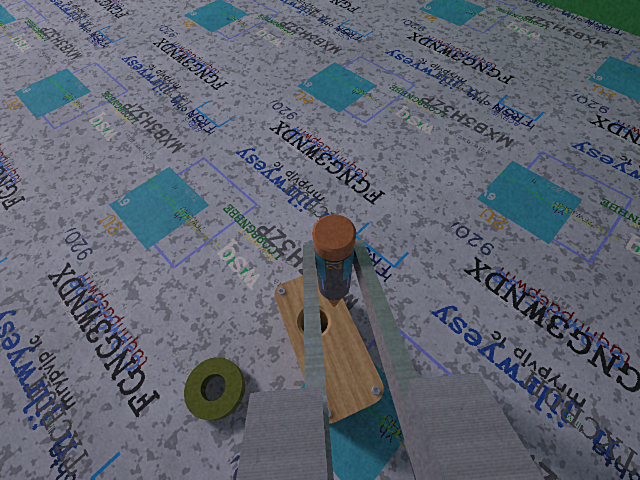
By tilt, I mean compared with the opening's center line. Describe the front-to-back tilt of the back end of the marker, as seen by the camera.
Leaning toward the camera
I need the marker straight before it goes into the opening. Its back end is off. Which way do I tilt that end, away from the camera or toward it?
Away from the camera.
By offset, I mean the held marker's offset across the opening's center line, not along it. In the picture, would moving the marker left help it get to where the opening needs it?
Yes
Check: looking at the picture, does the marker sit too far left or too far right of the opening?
Too far right
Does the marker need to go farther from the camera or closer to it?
Closer to the camera, by 6.5 mm.
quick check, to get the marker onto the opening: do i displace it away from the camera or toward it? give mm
toward the camera, 6.5 mm
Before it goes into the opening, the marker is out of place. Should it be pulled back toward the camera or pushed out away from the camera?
Pulled back
